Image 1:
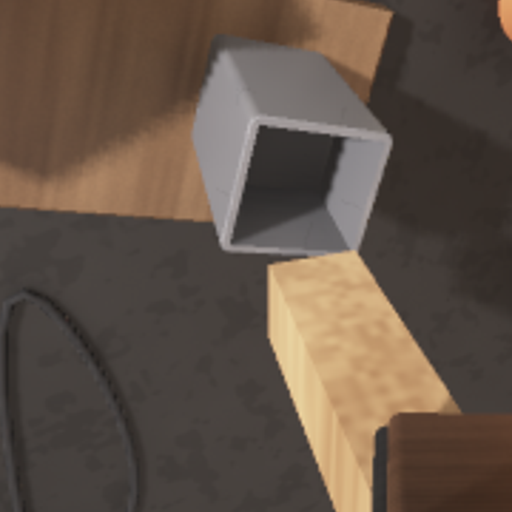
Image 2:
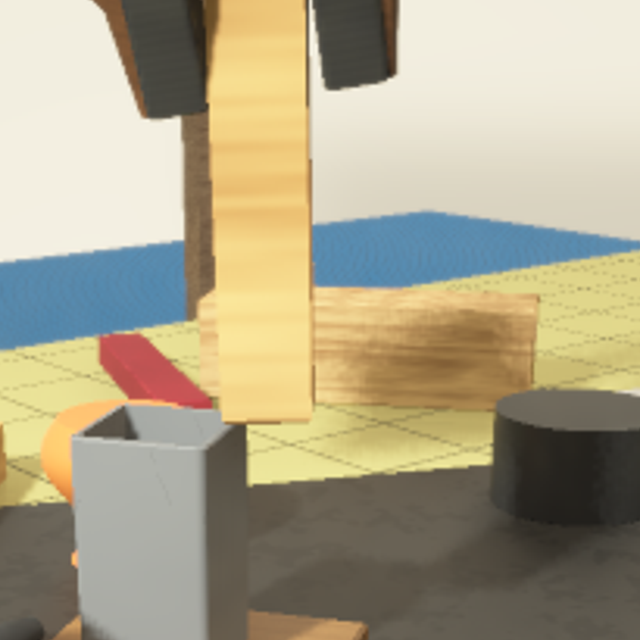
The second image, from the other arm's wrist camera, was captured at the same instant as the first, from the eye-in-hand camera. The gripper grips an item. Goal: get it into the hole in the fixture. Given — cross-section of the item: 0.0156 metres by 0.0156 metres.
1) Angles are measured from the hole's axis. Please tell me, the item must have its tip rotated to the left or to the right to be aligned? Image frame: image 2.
To the left.

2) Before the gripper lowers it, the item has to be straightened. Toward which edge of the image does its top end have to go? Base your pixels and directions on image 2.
Right

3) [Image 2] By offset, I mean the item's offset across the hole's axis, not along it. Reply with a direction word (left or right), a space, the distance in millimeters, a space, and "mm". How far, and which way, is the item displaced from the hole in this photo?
right 19.4 mm

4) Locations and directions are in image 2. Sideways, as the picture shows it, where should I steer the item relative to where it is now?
Further left

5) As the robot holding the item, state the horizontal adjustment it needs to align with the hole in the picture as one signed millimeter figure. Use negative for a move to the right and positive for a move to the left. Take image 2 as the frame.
+19.4 mm

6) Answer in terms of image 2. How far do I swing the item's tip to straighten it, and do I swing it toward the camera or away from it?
2.3°, away from the camera

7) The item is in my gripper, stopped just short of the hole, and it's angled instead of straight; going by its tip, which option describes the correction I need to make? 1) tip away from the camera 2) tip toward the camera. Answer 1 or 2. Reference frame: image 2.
1

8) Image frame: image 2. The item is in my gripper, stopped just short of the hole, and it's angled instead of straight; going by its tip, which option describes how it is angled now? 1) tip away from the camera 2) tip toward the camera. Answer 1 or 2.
2

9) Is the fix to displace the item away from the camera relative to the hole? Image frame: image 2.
Yes

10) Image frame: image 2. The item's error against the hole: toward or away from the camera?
Toward

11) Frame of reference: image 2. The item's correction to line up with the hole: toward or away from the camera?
Away
